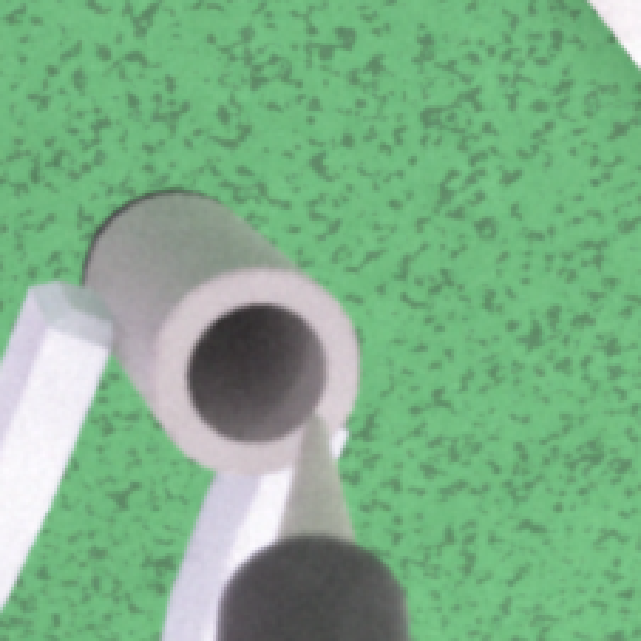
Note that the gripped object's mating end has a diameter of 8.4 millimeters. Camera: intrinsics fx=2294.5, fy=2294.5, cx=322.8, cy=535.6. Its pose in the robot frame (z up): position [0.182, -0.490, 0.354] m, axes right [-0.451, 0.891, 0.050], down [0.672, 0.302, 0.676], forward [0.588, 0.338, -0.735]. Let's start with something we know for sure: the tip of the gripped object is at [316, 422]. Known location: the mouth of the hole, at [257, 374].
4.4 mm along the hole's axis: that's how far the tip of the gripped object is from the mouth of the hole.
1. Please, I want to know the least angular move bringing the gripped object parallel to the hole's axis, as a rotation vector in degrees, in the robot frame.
[-9, -12, -5]

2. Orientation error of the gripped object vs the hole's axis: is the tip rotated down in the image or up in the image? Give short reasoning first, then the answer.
Tip at [316, 422]
30 mm back along its center line: [313, 574]
If it were straight, that would be at [413, 528]
The difference has a component of 43.2 px down in the image
At about 12.72 px/mm, that's 43.2 / 12.72 = 3.4 mm
Its rear end leans asin(3.4 / 30) = 7° that way, so its tip points up in the image
Answer: up

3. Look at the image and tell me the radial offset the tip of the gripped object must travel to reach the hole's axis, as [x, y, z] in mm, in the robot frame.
[-1.4, -5.2, -0.7]

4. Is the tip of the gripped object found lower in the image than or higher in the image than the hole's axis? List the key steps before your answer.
Tip at [316, 422], hole at [257, 374]
Gap along the axis ≈ 4.4 mm
Pushed straight in, it lands at [304, 409]
Its miss has a component of 38.1 px down in the image
Scale that way ≈ 11.05 px/mm
Offset = 38.1 / 11.05 = 3.4 mm
Answer: lower

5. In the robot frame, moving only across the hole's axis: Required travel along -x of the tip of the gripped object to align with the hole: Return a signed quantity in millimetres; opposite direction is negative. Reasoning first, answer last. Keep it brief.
Move right ≈ -4.2 mm, along [-0.35, 0.92, -0.18]
Move down in the image ≈ -3.4 mm, along [0.82, 0.39, 0.41]
x: -4.2 × -0.35 + -3.4 × 0.82 = -1.3 mm
Answer: 1.3

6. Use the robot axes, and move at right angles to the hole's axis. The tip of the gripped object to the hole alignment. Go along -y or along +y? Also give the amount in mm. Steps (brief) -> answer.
Move right ≈ -4.2 mm, along [-0.35, 0.92, -0.18]
Move down in the image ≈ -3.4 mm, along [0.82, 0.39, 0.41]
y: -4.2 × 0.92 + -3.4 × 0.39 = -5.2 mm
Answer: -y, 5.2 mm

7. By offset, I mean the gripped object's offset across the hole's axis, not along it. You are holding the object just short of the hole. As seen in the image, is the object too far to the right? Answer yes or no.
Yes

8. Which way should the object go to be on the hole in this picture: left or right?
left

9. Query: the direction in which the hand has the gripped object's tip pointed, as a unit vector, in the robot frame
[0.25, 0.18, -0.95]
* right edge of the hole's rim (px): [327, 370]
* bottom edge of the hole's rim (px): [258, 444]
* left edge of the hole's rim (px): [186, 378]
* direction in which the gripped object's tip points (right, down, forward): [0.00, -0.42, 0.91]
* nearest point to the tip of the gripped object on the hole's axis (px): [268, 386]
